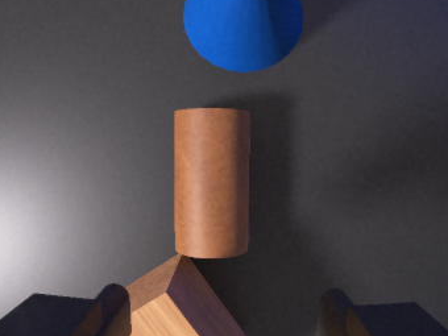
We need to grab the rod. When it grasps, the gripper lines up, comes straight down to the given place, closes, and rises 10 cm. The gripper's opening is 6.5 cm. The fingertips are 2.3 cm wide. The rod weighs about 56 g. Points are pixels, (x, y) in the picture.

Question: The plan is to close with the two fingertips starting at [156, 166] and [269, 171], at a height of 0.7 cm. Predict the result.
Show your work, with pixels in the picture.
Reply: Way in: clear.
The fingers overlap it by 3.3 cm from their tips.
Width at the pads: 4.0 cm
Once gripped, the pads press on it head-on.
Weight: about 56 g
Center of mass: [211, 181], 0.6 cm horizontally from the middle of where it's gripped
The pads can hold that.
Answer: It's held firmly, and lifts cleanly.
